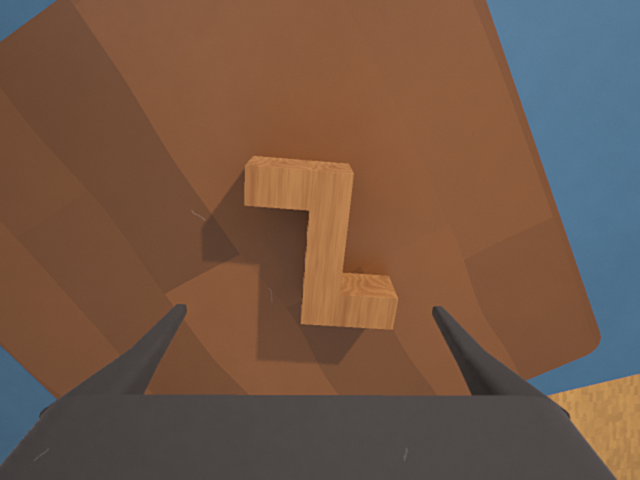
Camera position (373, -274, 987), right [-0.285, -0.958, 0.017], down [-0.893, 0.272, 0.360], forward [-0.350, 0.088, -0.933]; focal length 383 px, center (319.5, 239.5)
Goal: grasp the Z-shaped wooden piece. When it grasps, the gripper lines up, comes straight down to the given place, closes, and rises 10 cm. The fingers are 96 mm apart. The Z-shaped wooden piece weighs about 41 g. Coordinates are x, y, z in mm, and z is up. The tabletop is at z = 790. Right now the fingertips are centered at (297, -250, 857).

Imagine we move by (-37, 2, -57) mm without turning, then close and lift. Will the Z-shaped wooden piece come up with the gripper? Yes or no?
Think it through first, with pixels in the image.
Open fingertips: (241, 311) and (411, 312)
Their height above the table: 10 mm
Way in: clear.
The fingers overlap it by 16 mm from their tips.
They meet a corner or a slope.
That's too steep for friction to hold.
Answer: No
